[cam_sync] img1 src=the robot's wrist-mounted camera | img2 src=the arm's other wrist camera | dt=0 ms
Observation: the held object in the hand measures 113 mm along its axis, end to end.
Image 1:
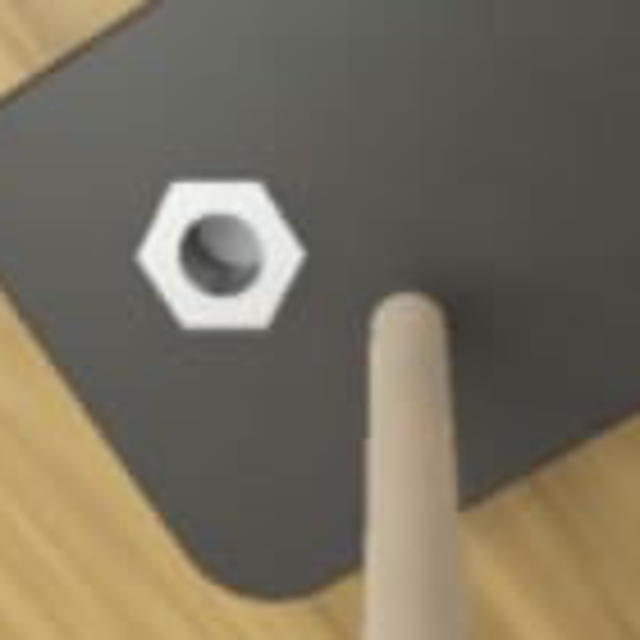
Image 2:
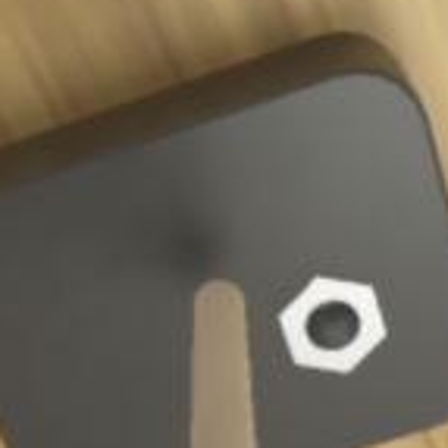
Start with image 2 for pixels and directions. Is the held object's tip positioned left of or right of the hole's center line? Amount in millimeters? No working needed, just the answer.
left, 17.4 mm

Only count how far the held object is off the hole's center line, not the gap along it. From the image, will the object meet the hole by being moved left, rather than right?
No

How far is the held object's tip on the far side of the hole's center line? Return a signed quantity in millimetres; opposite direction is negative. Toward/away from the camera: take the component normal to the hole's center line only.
-12.7

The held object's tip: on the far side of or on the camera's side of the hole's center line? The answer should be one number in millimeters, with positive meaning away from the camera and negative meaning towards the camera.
-12.7

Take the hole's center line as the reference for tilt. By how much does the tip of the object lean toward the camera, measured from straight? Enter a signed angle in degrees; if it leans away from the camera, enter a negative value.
-6°

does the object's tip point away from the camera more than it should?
yes
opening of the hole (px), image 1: (220, 255)
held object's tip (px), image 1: (408, 328)
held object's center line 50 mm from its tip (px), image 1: (413, 527)
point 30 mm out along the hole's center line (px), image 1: (181, 321)
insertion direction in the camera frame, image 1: [0.01, -0.39, 0.92]
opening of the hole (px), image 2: (332, 325)
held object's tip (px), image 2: (219, 303)
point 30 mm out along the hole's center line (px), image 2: (354, 413)
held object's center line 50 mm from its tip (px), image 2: (222, 438)
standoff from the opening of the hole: 11.6 mm
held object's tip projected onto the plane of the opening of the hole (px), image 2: (216, 274)
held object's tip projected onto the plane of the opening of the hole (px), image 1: (411, 302)

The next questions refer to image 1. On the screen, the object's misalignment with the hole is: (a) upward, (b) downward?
(b) downward

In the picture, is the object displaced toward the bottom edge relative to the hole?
Yes

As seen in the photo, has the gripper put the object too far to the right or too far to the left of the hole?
It has put it too far to the right.

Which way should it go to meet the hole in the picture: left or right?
Left
